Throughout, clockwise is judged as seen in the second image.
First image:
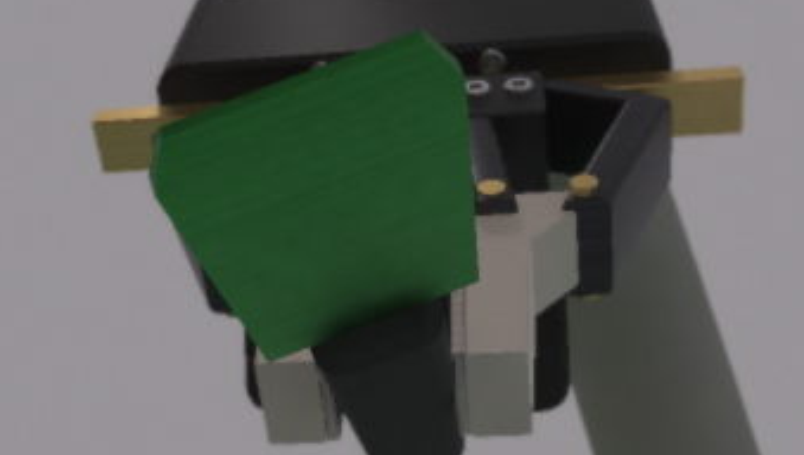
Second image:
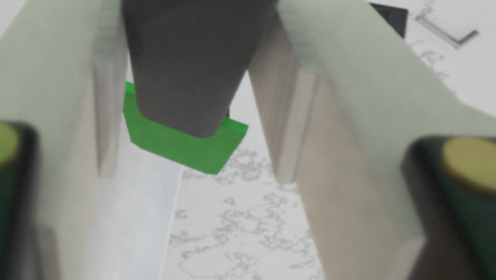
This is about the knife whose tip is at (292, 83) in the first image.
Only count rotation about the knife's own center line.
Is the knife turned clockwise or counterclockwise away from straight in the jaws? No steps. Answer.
Clockwise
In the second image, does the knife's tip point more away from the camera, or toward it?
Away
